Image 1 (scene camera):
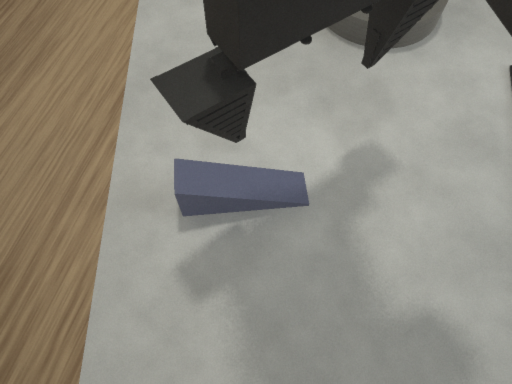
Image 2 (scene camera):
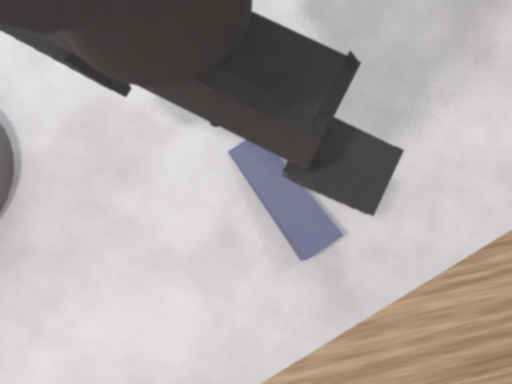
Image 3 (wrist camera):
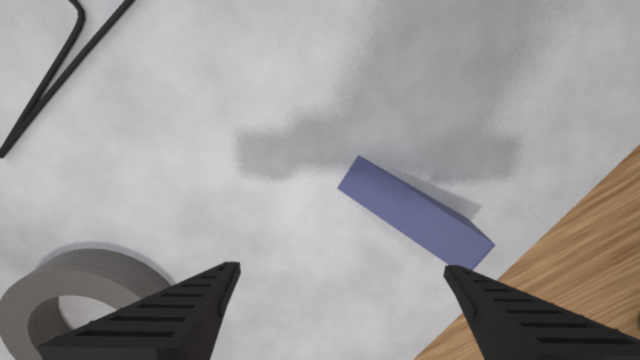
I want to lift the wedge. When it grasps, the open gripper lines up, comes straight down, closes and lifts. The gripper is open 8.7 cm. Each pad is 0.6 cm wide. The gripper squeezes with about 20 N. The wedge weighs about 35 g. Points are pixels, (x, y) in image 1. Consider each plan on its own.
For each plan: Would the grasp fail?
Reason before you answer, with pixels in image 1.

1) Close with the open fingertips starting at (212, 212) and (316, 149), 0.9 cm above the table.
Way in: a finger hits the wedge at (205, 195).
Answer: Yes.

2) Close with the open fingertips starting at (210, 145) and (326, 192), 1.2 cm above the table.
Way in: clear.
The fingers overlap it by 0.2 cm from their tips.
They meet a corner or a slope.
That's too steep for friction to hold.
Answer: Yes.

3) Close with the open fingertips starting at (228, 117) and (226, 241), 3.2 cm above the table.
Way in: clear.
Between the pads: nothing. They close 0.8 cm short of it.
Answer: Yes.

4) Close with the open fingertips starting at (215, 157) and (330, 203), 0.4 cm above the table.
Way in: clear.
The fingers overlap it by 1.2 cm from their tips.
They meet a corner or a slope.
That's too steep for friction to hold.
Answer: Yes.

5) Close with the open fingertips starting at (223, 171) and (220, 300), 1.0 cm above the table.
Way in: clear.
The fingers overlap it by 1.5 cm from their tips.
Width at the pads: 2.4 cm
Once gripped, the pads press on it head-on.
Weight: about 35 g
Center of mass: (226, 188), 0.2 cm horizontally from the middle of where it's gripped
The pads can hold that.
Answer: No.
